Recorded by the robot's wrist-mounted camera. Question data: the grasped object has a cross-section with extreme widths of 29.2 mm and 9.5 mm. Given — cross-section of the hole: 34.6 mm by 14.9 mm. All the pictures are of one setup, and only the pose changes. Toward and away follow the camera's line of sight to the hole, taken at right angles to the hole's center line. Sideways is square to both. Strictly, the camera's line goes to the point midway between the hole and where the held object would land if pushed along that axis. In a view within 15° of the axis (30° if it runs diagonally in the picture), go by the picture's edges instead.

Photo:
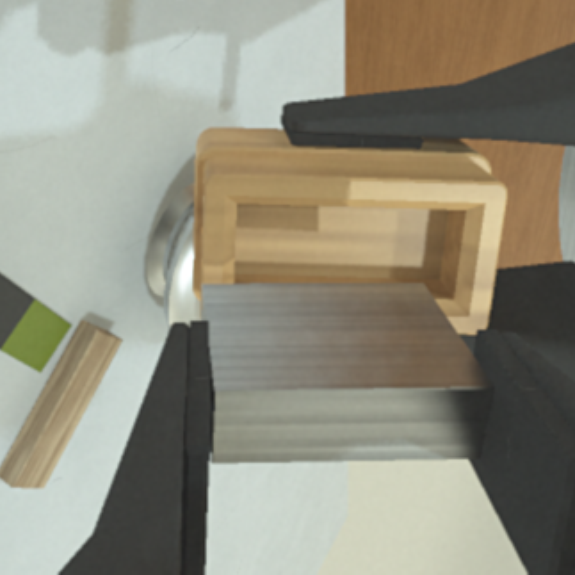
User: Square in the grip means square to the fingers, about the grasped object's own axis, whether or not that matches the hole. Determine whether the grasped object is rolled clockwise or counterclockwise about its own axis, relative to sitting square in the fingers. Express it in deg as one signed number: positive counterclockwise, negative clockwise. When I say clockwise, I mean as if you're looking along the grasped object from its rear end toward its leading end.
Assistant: -0.2
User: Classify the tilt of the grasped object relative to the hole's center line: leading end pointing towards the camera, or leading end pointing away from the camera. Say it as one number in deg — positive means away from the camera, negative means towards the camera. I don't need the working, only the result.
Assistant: -5.6
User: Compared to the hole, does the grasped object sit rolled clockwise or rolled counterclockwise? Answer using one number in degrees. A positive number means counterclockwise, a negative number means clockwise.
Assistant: 0.0
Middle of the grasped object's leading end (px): (310,313)
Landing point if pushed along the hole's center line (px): (297,268)
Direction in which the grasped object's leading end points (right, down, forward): [-0.05, -0.34, 0.94]

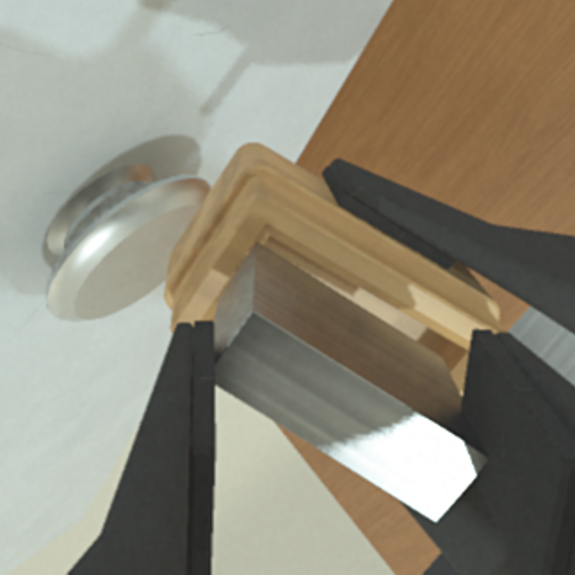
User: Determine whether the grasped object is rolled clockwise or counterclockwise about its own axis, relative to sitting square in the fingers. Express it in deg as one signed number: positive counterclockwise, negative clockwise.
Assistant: -30.1
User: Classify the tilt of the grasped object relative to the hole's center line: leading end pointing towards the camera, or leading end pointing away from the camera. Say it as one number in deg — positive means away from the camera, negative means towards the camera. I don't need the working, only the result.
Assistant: 4.8
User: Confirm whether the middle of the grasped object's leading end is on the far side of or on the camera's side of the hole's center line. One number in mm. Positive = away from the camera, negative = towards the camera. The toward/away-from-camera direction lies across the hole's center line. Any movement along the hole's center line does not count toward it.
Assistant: -6.2
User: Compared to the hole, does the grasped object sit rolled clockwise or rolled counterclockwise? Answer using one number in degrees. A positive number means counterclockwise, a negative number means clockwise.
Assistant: -0.1
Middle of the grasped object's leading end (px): (329,326)
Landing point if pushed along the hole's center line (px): (322,306)
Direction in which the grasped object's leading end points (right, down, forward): [0.11, -0.21, 0.97]

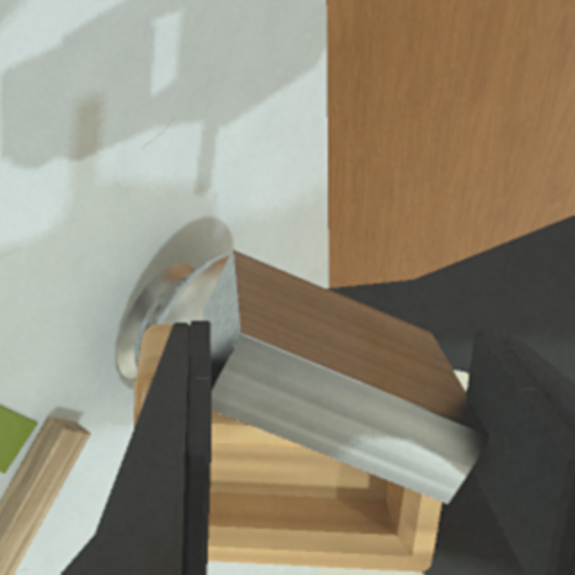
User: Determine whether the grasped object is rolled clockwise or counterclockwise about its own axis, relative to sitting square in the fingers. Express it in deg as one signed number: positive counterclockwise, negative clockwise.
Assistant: -22.7
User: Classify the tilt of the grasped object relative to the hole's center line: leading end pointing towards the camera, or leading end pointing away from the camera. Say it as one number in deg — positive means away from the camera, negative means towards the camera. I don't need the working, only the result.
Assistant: 0.0
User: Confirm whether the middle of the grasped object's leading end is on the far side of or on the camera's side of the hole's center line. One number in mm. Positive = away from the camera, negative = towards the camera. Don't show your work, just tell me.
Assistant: -28.4
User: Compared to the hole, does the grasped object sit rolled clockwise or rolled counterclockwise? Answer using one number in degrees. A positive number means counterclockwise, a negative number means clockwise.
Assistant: -21.7
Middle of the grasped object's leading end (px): (317,320)
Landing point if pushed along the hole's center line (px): (316,316)
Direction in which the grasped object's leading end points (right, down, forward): [0.02, -0.27, 0.96]

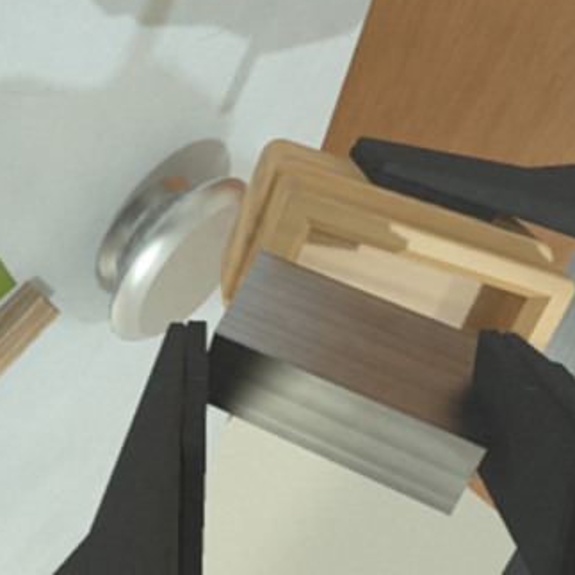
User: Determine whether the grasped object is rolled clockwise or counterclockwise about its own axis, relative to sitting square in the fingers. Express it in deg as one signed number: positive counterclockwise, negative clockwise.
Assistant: -13.8
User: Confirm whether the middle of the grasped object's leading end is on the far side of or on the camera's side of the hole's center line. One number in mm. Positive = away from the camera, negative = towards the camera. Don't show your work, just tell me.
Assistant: -8.1
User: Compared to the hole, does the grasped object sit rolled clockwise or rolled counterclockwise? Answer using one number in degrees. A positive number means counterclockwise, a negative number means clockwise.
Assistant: 3.3
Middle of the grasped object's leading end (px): (352,319)
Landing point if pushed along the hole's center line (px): (339,287)
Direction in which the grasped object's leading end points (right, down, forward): [0.32, -0.29, 0.90]

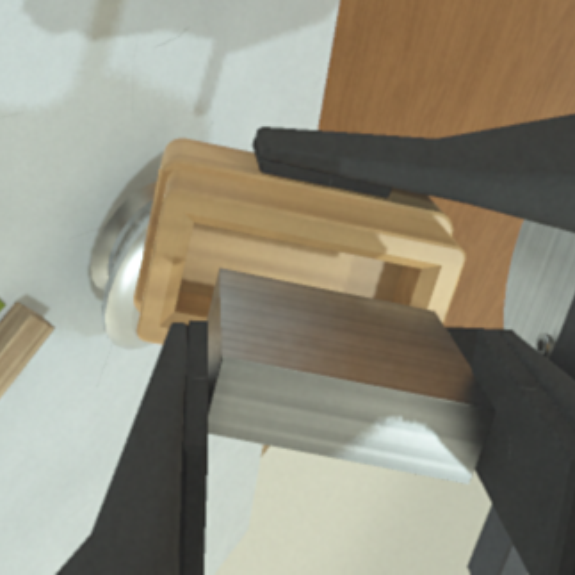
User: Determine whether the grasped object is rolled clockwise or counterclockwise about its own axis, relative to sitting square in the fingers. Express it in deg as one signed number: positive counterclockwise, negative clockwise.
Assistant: -10.5
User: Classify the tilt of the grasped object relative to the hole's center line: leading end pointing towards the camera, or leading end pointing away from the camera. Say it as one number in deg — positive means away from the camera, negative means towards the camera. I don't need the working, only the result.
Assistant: -0.1
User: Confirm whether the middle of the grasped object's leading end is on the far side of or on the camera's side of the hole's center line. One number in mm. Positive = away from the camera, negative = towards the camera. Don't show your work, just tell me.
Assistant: -1.3
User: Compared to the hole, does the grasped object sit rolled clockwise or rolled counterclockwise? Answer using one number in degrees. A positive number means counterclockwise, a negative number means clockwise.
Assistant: 0.0
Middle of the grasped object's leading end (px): (318,320)
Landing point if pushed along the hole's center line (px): (308,285)
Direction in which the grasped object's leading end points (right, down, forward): [0.02, -0.27, 0.96]

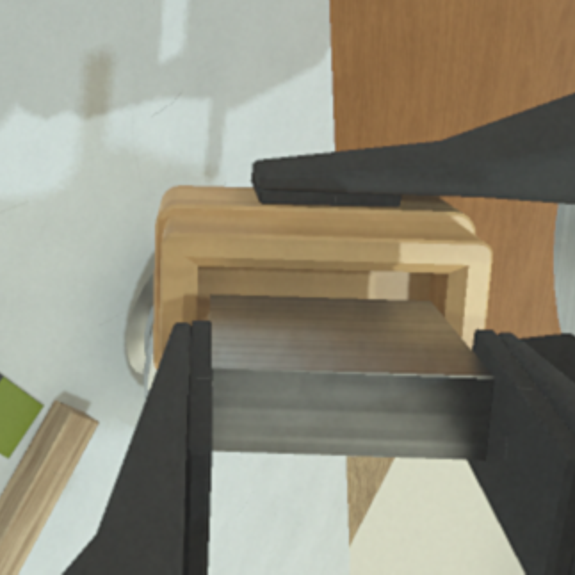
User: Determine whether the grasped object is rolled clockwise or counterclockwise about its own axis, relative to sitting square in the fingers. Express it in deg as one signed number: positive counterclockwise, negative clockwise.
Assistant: 0.0
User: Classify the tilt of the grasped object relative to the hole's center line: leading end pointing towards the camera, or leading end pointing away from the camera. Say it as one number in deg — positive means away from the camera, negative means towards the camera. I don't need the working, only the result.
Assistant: 0.0
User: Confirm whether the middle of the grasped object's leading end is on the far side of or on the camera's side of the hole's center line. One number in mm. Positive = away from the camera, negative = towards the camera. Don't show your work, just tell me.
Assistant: -0.7
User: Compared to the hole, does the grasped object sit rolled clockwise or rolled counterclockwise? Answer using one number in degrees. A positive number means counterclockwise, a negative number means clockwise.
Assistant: 0.0
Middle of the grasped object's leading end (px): (317,330)
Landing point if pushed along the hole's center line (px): (315,323)
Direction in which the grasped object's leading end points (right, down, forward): [0.02, -0.16, 0.99]

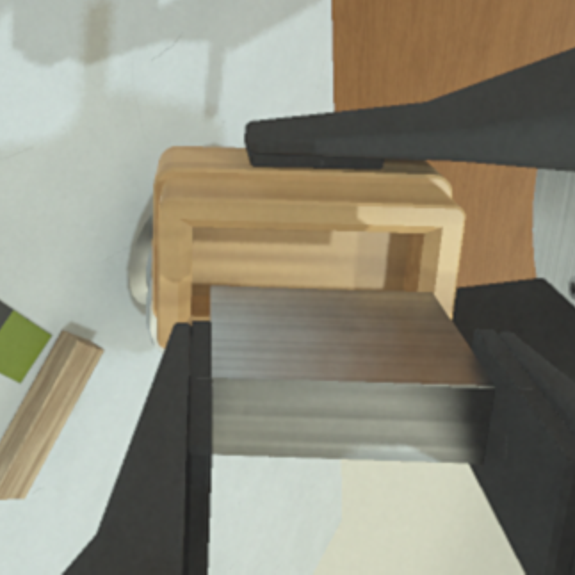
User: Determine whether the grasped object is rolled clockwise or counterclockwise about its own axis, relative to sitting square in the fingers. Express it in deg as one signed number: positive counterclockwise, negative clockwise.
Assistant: 0.0
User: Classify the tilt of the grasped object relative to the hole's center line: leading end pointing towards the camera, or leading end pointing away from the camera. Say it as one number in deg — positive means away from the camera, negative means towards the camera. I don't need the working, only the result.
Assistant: 0.0
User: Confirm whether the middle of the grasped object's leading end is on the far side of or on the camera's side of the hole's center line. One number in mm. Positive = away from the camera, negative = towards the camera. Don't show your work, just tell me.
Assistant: 0.0
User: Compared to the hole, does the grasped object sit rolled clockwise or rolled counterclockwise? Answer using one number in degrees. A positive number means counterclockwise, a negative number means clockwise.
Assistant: 0.0
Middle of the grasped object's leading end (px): (318,320)
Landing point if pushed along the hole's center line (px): (306,281)
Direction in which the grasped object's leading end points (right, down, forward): [0.02, -0.27, 0.96]
